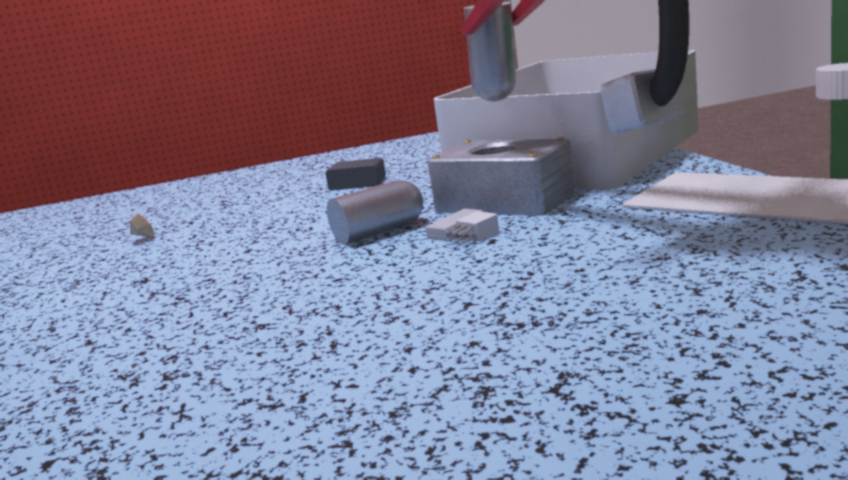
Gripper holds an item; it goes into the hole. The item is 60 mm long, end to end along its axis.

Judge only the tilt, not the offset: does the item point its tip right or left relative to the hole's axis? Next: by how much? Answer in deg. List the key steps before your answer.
Tip at (495, 100)
30 mm back along its center line: (491, 54)
If it were straight, that would be at (490, 54)
The difference has a component of 1.4 px right
At about 1.58 px/mm, that's 1.4 / 1.58 = 0.9 mm
Its tail end leans asin(0.9 / 30) = 2° that way, so its tip points left
Answer: Left, 2°
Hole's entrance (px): (493, 148)
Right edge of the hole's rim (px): (516, 145)
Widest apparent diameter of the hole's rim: 46 px
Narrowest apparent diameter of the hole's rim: 9 px
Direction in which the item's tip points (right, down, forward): [0.12, 0.93, 0.34]
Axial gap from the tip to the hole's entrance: 30.8 mm
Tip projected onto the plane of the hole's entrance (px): (501, 147)
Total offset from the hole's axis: 4.9 mm
